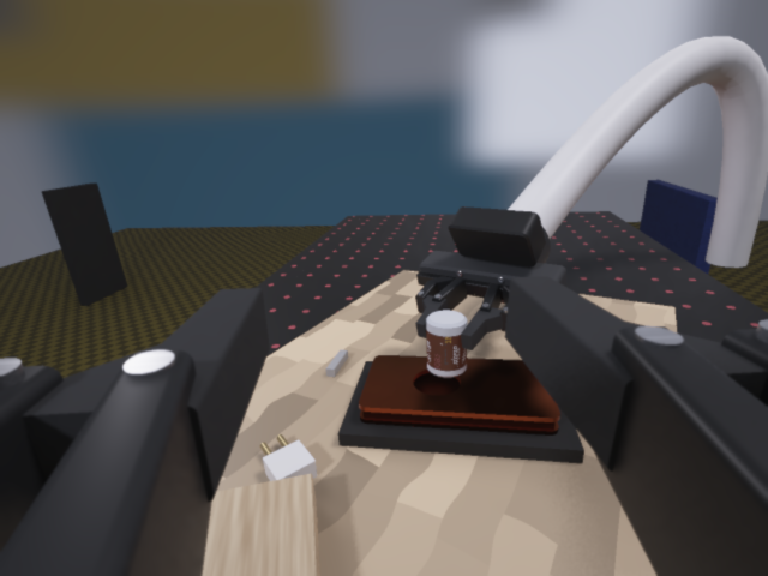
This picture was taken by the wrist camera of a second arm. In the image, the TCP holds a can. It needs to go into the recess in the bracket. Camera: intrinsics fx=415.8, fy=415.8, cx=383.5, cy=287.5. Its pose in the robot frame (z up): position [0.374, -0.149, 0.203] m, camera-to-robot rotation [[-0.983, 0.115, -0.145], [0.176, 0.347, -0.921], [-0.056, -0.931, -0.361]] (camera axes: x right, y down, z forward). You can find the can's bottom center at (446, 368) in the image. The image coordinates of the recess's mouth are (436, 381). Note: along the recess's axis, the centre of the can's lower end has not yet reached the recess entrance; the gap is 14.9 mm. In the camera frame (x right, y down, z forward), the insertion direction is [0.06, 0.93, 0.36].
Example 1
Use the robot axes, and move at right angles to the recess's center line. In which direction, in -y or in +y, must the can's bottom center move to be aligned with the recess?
-y

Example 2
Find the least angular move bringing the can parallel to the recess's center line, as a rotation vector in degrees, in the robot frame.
[-2, 1, 0]

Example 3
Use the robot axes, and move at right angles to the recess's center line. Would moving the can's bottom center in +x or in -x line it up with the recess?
+x

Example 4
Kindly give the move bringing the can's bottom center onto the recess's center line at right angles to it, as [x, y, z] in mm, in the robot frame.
[5.3, -7.7, 0.0]

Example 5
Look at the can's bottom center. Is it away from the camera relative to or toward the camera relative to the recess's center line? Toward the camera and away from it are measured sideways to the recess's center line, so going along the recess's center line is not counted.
Toward

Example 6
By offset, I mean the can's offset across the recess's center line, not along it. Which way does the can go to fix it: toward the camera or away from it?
Away from the camera, 6 mm.
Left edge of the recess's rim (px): (412, 380)
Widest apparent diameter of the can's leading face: 33 px
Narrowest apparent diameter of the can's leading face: 17 px
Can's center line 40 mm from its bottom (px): (446, 317)
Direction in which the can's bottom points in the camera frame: [0.05, 0.94, 0.33]
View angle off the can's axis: 59.8 degrees
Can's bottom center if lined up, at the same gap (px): (436, 364)
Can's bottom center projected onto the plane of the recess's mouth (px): (446, 386)
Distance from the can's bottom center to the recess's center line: 9 mm
